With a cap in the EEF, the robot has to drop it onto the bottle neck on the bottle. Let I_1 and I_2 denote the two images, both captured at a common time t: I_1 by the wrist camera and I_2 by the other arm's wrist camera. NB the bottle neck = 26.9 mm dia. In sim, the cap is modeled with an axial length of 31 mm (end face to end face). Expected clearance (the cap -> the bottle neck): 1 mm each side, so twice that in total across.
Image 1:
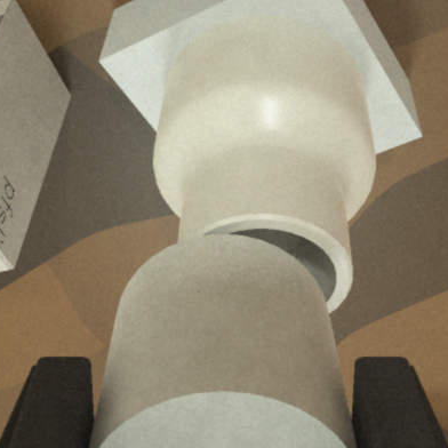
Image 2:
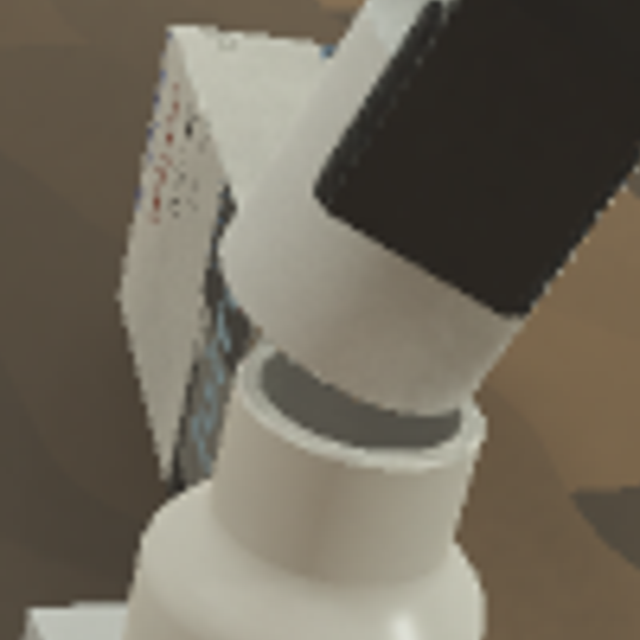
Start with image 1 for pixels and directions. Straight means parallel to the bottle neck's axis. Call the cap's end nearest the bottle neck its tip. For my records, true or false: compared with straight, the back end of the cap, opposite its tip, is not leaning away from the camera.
True
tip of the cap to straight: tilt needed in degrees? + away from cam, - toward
-18°
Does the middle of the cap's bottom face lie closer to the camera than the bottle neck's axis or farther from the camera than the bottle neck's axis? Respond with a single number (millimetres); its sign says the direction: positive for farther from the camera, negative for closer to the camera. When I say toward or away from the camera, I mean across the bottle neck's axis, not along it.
3.6
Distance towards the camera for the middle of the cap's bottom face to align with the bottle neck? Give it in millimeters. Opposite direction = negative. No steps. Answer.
3.6
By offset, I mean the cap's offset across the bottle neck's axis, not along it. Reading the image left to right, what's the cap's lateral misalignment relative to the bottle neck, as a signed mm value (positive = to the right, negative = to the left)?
-5.8 mm
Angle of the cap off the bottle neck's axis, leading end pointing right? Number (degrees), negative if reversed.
-2
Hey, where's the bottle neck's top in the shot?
(263, 279)
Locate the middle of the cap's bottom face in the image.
(222, 327)
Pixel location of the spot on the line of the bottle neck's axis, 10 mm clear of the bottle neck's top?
(262, 337)
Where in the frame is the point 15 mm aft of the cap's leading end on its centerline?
(222, 401)
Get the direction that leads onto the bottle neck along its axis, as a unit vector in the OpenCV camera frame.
[0.05, -0.56, 0.83]
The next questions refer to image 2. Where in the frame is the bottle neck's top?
(361, 396)
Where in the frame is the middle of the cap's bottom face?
(348, 313)
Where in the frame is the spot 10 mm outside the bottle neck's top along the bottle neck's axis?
(382, 313)
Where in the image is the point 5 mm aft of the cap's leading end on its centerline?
(372, 278)
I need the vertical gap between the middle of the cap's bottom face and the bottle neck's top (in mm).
6.2
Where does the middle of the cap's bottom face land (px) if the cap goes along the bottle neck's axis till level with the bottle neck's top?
(336, 363)
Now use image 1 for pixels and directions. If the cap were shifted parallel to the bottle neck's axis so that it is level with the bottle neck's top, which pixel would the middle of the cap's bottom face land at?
(224, 293)
